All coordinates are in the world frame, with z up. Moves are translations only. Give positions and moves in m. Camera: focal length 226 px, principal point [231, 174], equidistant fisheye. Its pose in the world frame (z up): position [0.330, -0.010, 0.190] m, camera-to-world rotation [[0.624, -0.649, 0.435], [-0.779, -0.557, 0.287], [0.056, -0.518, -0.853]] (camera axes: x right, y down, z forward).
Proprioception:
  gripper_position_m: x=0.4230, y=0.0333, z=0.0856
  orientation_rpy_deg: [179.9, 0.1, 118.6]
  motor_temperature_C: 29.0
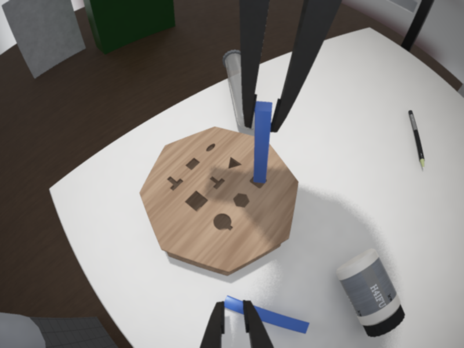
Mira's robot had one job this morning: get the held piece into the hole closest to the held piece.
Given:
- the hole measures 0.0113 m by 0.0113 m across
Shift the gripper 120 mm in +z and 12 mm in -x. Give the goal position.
x=0.4110, y=0.0333, z=0.2056
